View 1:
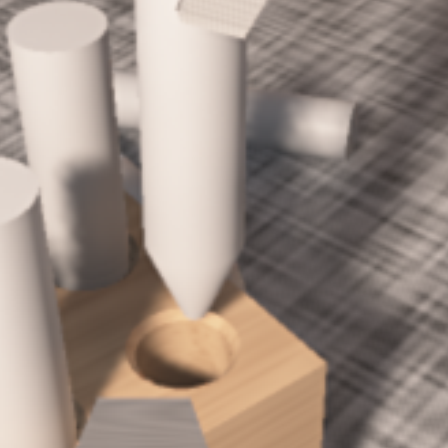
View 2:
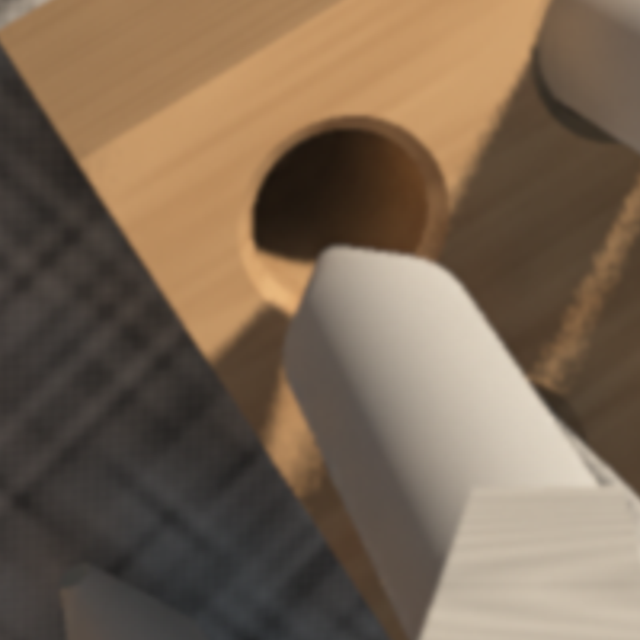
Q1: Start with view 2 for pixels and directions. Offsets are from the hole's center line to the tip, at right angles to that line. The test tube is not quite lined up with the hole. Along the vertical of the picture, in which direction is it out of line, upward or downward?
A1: Downward
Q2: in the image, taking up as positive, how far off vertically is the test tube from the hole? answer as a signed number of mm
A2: -3 mm
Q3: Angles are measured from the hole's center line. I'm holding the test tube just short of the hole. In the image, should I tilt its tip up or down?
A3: Down
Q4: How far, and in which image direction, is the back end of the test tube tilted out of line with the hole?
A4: 3° to the left
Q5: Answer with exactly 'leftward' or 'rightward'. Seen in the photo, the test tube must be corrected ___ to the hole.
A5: rightward
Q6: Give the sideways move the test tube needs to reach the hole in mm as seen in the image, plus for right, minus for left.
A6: +4 mm
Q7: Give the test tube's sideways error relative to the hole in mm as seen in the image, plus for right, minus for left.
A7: -4 mm
